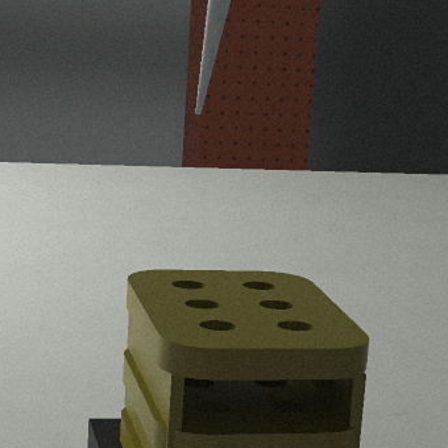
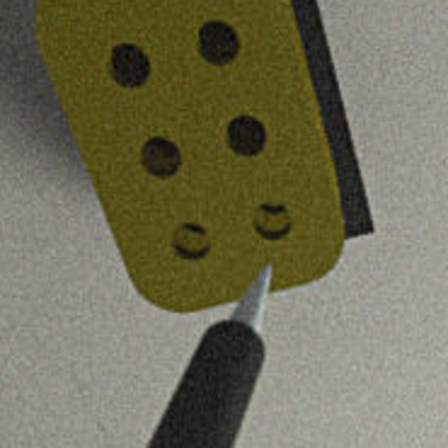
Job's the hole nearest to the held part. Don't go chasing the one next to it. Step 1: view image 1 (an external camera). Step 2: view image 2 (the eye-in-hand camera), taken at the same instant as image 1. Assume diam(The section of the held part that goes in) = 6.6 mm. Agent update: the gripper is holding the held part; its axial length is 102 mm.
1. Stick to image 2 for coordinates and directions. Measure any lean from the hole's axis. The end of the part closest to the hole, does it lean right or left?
It leans right.
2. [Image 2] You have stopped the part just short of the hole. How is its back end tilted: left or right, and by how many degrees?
Left, 7.3°
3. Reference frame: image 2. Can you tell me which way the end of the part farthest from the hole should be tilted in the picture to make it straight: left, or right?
Right
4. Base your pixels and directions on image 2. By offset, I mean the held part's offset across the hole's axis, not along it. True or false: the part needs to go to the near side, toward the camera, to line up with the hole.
False
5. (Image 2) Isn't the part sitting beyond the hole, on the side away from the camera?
No
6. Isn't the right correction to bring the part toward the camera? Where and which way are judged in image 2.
No
